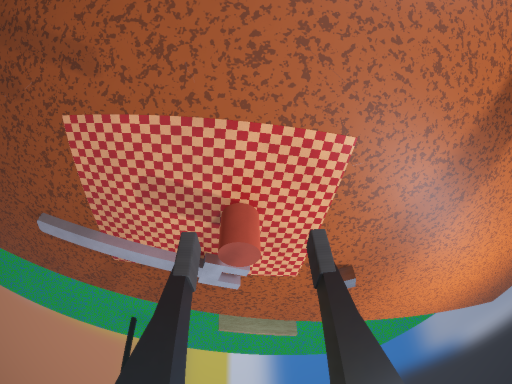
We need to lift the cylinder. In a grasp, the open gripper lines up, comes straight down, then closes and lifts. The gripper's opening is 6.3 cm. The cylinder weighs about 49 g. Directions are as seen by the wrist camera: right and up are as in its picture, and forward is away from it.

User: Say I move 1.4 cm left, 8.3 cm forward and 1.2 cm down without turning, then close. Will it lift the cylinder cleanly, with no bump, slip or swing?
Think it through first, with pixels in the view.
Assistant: Open fingertips: (204, 236) and (273, 235)
Their height above the table: 3.1 cm
Way in: clear.
The fingers overlap it by 1.6 cm from their tips.
Width at the pads: 3.7 cm
Once gripped, the pads press on it head-on.
Weight: about 49 g
Center of mass: (239, 234), 0.7 cm horizontally from the middle of where it's gripped
The pads can hold that.
Answer: Yes.
